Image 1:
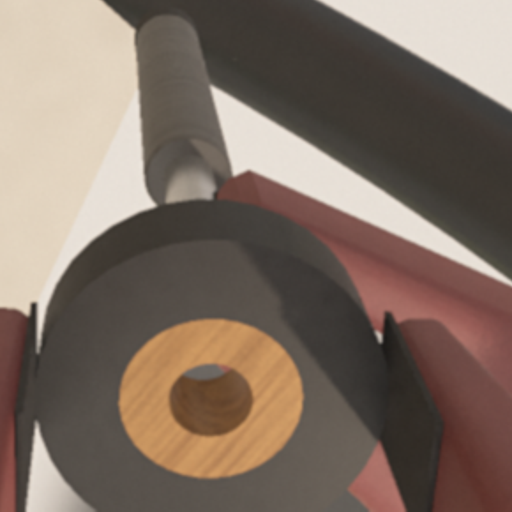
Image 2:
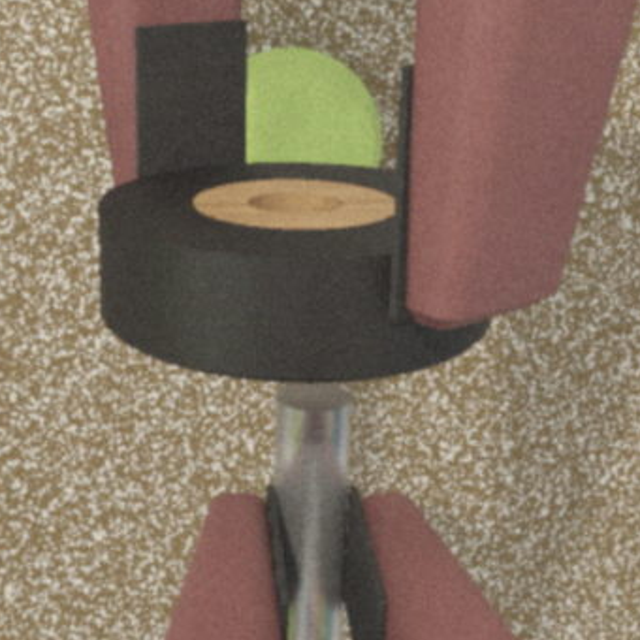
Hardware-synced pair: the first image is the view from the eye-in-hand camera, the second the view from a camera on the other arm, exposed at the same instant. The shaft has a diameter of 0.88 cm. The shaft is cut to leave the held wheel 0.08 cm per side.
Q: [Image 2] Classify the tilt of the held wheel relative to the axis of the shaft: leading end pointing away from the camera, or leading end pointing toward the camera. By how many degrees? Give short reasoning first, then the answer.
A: If it were straight, the held wheel would be seen about 71° from end-on
It's seen about 71° from end-on
Its tail end leans 71 - 71 = 0°
Answer: 0°
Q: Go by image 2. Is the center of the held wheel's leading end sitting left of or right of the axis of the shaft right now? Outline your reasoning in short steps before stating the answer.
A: Leading end at (292, 312), shaft at (313, 396)
Gap along the axis ≈ 10.3 mm
Pushed straight on, it lands at (290, 397)
Its miss has a component of 23.1 px left
Scale that way ≈ 8.74 px/mm
Offset = 23.1 / 8.74 = 2.6 mm
Answer: left
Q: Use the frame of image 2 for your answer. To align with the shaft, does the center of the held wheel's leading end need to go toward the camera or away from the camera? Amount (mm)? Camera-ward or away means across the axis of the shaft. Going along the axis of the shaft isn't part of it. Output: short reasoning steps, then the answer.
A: Image 2: leading end at (292, 312), shaft at (313, 396)
Image 1: leading end at (203, 345), shaft at (207, 292)
Let g be the gap along the axis, d the offset away from image 2's camera, and s the offset to the right in image 2
s ≈ -2.6 mm
In image 2 it looks 9.2 mm out along the axis: 0.92 g + 0.39 d = 9.2
In image 1 it looks 6.8 mm out along the axis: 0.48 g - 0.69 d - 0.55 s = 6.8
Solving: g = 10.3 mm, d = -0.6 mm
Answer: away, 0.6 mm
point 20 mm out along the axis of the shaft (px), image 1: (219, 369)
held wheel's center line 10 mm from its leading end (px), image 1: (209, 388)
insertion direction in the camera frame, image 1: [0.02, -0.31, 0.95]
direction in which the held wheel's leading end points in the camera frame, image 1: [0.02, -0.31, 0.95]
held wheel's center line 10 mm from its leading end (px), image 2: (294, 226)
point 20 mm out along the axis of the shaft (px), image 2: (318, 228)
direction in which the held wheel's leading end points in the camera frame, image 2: [0.00, 0.96, 0.29]
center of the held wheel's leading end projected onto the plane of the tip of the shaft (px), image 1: (197, 307)
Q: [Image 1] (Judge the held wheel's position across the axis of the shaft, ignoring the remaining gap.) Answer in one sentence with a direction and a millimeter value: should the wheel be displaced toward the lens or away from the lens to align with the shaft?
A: It should be displaced 2.2 mm toward the lens.
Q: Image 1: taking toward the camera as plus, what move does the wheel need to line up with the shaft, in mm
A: +2.2 mm
